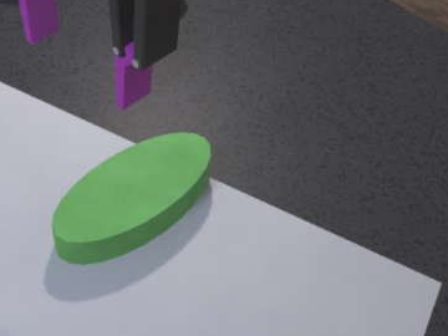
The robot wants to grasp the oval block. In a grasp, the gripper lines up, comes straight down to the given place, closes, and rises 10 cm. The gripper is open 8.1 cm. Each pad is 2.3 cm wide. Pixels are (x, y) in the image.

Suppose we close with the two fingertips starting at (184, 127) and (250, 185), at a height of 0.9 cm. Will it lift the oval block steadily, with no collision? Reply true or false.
false
